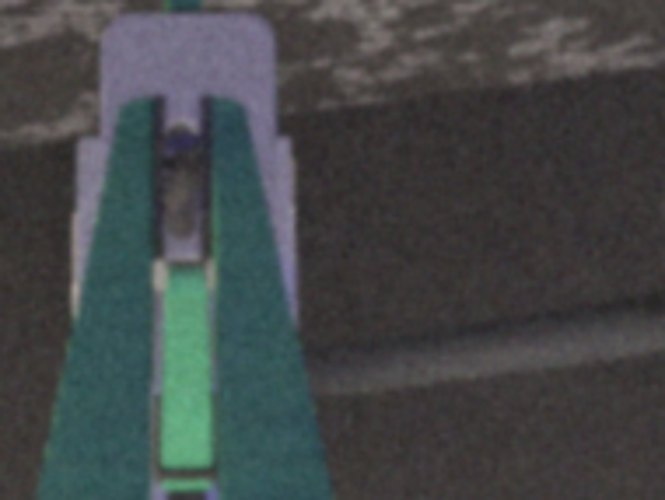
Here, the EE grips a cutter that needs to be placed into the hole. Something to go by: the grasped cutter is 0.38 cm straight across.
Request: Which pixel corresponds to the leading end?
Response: (181, 227)
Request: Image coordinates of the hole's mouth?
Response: (180, 135)
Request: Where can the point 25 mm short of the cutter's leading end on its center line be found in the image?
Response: (181, 194)
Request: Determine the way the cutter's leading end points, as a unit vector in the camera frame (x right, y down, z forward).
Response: [-0.02, 0.18, 0.98]
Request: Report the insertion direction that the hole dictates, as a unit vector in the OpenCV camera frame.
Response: [-0.01, 0.17, 0.98]
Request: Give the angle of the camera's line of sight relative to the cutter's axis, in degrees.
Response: 8.8
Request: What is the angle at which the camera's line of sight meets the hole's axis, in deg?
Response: 12.9
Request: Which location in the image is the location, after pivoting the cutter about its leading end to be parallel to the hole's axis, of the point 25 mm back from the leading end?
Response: (181, 194)
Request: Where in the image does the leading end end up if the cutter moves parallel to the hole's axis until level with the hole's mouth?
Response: (181, 237)
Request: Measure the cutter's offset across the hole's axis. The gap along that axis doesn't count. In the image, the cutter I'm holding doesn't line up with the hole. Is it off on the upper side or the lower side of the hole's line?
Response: lower
